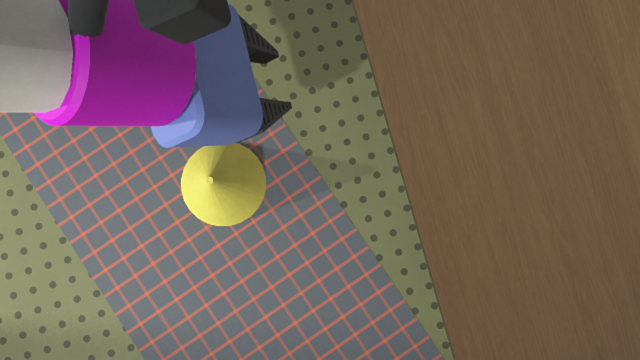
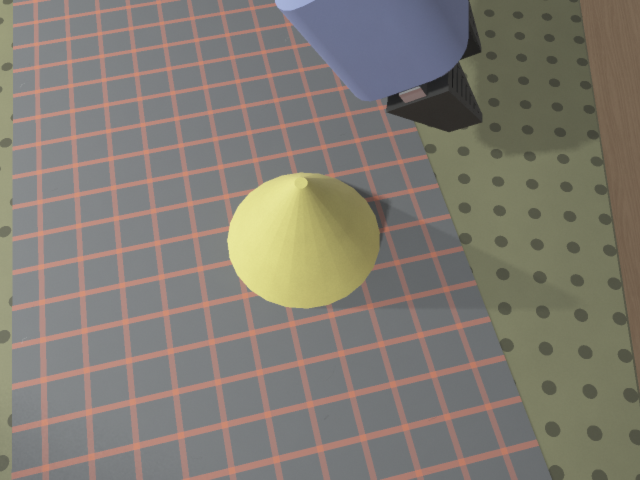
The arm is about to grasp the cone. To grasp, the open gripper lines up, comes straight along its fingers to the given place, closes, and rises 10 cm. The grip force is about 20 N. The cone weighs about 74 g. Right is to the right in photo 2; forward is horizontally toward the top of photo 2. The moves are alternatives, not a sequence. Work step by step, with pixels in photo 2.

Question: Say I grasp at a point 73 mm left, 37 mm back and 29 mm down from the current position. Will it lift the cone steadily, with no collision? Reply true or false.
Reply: Open fingertips: (306, 220) and (315, 156)
Their height above the table: 19 mm
Way in: a finger hits the cone at (286, 191).
Answer: false

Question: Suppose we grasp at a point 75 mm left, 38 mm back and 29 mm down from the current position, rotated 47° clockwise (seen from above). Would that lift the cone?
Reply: Open fingertips: (275, 208) and (337, 170)
Their height above the table: 18 mm
Way in: a finger hits the cone at (272, 192).
Answer: No.
